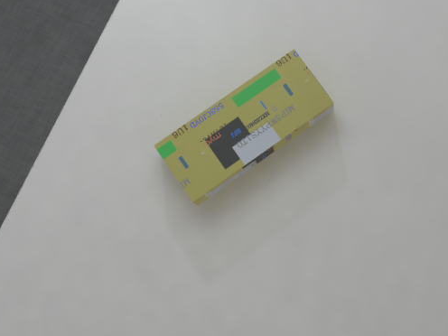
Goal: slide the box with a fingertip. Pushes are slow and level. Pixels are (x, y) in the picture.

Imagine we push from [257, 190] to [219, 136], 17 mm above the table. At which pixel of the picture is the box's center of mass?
[246, 127]

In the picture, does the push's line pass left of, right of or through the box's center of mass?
Left of it

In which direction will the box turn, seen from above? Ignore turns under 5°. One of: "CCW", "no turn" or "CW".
CW
